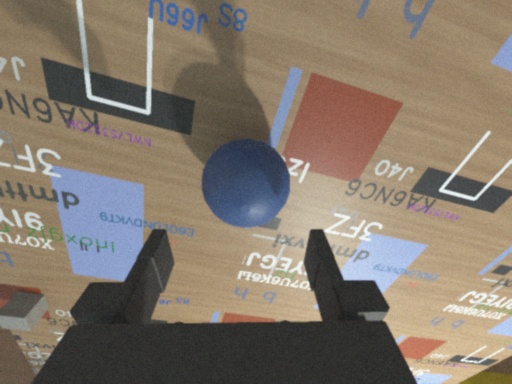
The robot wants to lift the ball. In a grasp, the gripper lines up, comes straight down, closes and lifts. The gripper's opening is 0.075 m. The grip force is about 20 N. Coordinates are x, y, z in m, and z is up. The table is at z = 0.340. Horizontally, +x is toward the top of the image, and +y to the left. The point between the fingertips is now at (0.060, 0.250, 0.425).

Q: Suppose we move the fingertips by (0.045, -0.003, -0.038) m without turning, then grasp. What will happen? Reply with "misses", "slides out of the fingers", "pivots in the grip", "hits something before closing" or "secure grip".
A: slides out of the fingers

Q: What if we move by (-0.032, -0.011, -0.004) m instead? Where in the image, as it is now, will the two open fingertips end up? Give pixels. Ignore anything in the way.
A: (200, 277) and (316, 276)

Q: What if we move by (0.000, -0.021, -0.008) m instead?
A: (212, 236) and (339, 236)

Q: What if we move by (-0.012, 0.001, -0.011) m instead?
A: (178, 247) and (298, 247)

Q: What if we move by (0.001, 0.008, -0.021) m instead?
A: (167, 220) and (286, 220)
